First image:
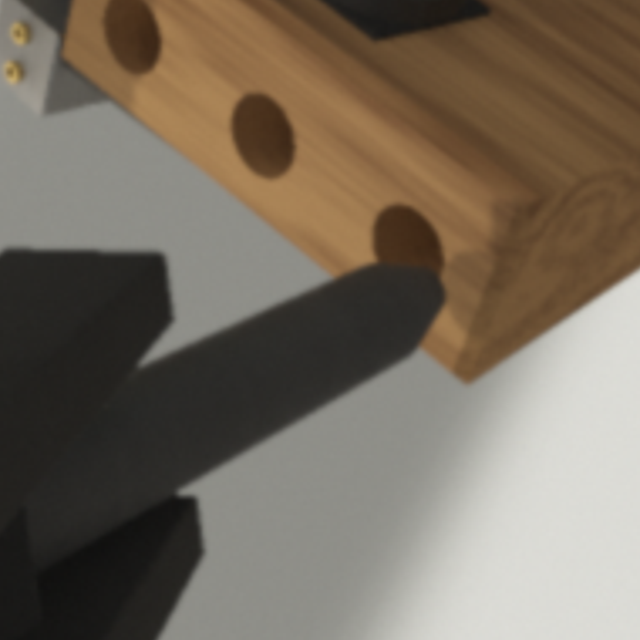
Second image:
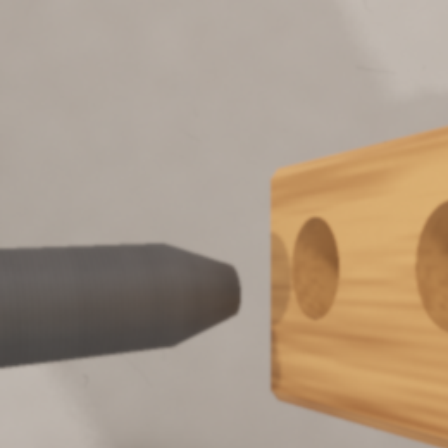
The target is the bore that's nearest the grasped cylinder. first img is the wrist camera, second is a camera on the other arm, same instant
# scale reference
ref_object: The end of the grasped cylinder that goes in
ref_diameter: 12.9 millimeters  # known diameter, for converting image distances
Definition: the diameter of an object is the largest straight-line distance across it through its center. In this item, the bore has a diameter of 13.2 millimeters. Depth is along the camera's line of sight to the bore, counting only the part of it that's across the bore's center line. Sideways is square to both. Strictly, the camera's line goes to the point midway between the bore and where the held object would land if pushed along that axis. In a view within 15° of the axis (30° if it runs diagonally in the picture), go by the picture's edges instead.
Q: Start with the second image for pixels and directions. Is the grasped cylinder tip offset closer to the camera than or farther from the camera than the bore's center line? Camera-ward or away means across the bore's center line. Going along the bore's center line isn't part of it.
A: Farther

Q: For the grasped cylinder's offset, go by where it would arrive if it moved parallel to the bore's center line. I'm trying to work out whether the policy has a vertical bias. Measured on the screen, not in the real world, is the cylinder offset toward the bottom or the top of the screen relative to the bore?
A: Bottom

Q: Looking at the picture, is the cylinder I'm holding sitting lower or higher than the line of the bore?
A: lower

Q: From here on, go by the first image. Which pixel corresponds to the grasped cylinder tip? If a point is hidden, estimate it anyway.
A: (425, 291)

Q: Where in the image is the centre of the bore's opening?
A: (407, 249)

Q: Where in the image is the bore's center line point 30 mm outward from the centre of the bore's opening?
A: (218, 341)

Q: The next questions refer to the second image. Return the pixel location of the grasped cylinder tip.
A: (231, 290)

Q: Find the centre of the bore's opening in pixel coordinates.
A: (314, 268)

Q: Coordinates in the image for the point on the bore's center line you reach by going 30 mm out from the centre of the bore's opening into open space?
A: (26, 266)

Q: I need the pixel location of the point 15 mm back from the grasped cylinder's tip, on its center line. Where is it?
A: (98, 300)

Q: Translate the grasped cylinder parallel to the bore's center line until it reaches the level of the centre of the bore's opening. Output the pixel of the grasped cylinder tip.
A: (283, 289)

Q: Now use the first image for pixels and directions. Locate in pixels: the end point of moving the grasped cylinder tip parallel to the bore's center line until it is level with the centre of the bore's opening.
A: (461, 271)

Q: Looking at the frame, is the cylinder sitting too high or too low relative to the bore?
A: Too low

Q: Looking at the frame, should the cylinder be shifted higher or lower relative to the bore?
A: Higher
